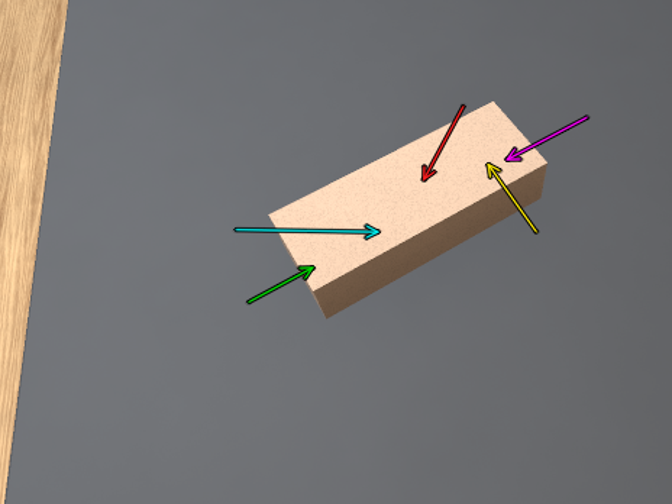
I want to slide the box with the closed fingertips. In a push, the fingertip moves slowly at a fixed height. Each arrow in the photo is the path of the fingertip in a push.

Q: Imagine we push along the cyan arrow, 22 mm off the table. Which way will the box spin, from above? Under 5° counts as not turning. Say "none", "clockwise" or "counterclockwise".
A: counterclockwise

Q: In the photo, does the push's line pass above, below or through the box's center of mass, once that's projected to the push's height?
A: Below it

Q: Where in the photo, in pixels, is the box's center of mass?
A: [413, 206]

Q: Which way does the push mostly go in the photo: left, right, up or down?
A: right
